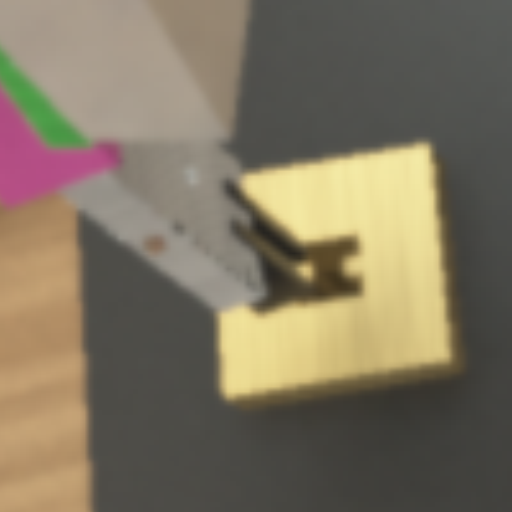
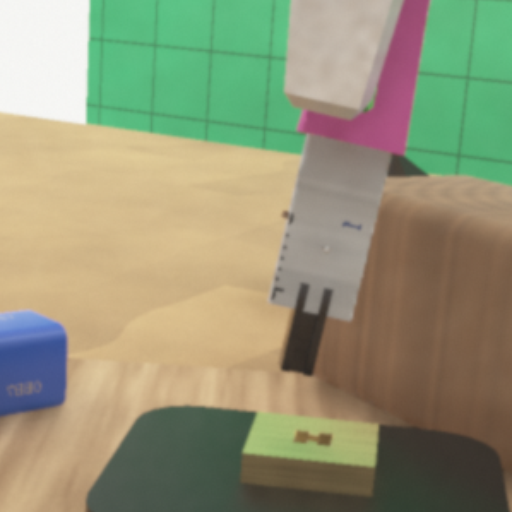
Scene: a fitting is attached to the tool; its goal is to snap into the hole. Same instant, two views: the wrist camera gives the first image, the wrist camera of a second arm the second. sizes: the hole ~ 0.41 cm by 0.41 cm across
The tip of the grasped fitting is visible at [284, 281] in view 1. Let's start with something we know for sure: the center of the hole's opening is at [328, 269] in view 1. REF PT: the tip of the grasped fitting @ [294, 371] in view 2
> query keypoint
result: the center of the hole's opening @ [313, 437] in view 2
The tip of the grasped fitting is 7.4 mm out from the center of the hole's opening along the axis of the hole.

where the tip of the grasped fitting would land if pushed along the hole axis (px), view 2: [289, 433]
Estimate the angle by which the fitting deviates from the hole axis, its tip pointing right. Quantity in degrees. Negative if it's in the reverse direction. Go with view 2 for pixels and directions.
-9
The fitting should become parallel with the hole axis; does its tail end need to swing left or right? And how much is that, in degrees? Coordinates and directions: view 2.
9° left
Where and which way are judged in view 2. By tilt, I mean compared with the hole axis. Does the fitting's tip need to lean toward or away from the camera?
It needs to lean away from the camera.
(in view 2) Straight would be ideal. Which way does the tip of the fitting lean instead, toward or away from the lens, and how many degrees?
Toward the lens, 7°
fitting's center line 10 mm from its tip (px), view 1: [202, 215]
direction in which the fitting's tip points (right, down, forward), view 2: [-0.22, 0.96, 0.17]
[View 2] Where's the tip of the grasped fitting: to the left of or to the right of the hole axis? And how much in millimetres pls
2.7 mm left
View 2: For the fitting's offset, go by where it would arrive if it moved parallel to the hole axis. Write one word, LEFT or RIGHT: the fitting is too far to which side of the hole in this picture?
LEFT
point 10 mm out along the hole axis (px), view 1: [276, 223]
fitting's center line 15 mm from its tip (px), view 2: [326, 239]
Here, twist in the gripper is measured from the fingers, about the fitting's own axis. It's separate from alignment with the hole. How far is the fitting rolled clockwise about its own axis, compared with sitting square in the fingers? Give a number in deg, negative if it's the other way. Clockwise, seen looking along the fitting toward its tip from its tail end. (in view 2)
-17
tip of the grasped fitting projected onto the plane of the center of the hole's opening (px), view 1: [322, 312]
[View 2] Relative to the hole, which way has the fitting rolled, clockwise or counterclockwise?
counterclockwise
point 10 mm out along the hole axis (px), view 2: [320, 352]
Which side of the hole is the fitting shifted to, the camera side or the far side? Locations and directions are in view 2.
The far side, 0.8 mm.
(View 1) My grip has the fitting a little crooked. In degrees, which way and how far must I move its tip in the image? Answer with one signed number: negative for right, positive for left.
9°
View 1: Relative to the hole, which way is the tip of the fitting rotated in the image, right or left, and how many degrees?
Right, 9 degrees
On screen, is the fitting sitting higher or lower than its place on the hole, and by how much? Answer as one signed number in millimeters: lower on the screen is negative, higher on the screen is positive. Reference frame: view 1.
-2.8 mm
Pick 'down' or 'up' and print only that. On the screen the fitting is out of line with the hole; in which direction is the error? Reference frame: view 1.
down
